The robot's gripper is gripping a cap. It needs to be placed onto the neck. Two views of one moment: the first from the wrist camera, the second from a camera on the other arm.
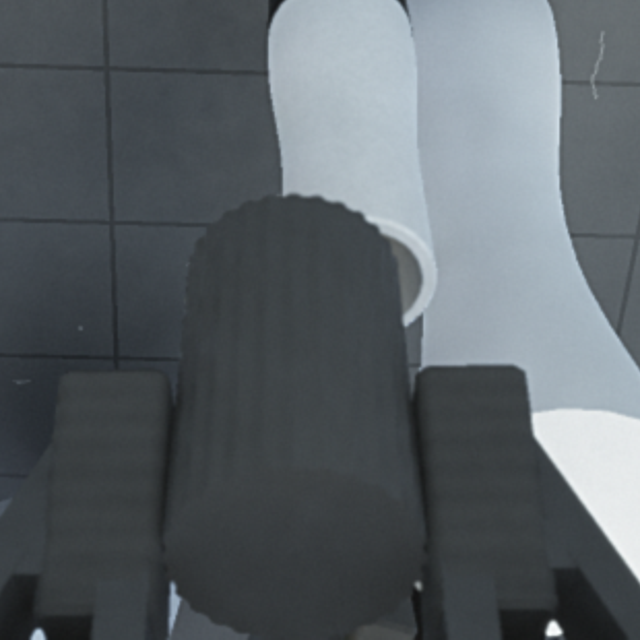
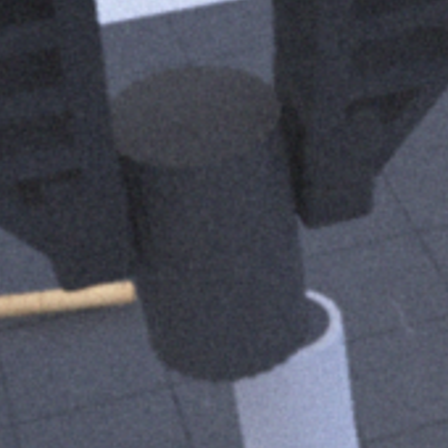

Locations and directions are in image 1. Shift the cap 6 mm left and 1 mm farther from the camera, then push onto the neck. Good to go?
No. That move goes the wrong way. Swing the cap's rear end 3 degrees closer to the camera, pivoting on its leading end. Move the cap 6 mm right and 1 mm farther from the camera. Then slide it straight on.
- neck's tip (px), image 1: (360, 281)
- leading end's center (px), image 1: (293, 277)
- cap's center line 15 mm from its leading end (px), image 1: (293, 408)
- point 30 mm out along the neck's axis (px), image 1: (383, 562)
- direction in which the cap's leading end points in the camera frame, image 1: [0.00, -0.54, 0.84]
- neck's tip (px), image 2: (282, 323)
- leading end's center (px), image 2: (230, 327)
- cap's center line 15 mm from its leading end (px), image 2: (211, 222)
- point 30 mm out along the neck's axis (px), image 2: (246, 91)
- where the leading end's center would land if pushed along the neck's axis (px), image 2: (231, 331)
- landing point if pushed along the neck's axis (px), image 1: (293, 273)
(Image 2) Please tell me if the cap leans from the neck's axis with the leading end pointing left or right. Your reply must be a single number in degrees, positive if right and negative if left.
0
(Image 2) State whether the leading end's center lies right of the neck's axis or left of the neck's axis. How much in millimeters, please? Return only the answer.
6 mm left
